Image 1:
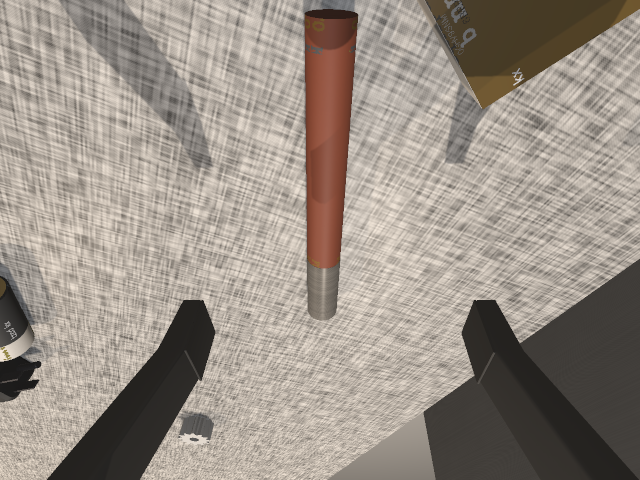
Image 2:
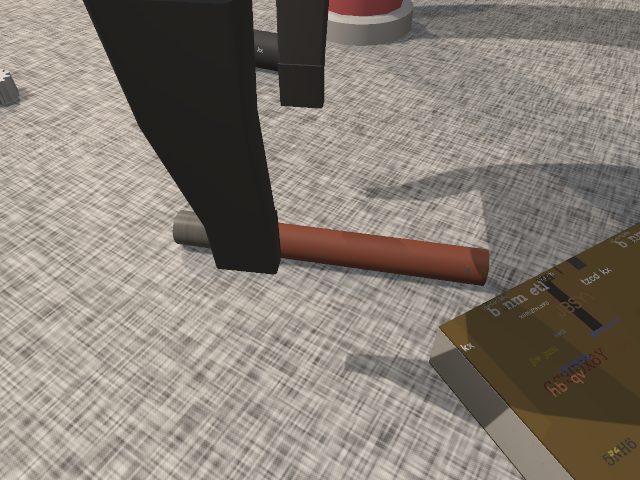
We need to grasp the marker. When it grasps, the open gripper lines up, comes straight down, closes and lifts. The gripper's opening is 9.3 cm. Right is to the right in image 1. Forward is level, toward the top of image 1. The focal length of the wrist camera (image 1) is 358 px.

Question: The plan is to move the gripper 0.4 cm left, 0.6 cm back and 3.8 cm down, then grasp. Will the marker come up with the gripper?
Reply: No

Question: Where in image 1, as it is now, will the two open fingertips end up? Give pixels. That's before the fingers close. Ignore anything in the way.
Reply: (226, 256) and (431, 255)
